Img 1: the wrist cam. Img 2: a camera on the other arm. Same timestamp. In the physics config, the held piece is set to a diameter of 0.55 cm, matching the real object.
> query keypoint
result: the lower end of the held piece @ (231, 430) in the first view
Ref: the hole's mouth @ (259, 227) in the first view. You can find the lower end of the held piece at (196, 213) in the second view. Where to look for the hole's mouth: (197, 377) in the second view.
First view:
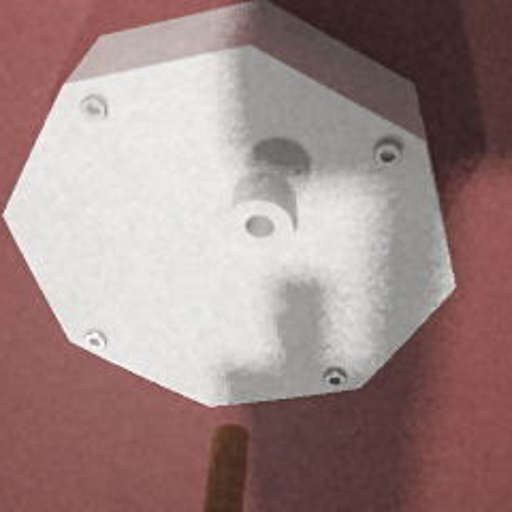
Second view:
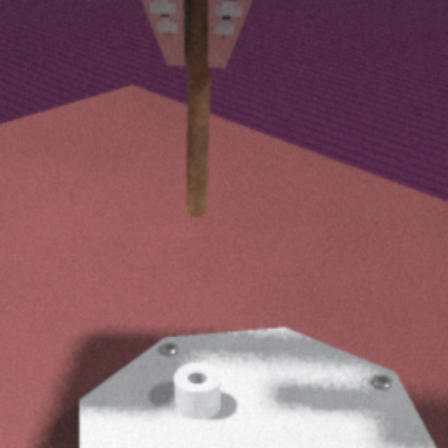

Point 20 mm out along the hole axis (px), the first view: (249, 289)
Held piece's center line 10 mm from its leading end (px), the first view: (226, 482)
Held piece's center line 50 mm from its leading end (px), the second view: (200, 17)
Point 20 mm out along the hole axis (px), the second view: (197, 322)
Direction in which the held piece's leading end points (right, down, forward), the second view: [0.00, 0.84, 0.54]
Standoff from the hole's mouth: 54.4 mm
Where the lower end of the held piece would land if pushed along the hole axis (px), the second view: (198, 375)
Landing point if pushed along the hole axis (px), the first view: (263, 228)
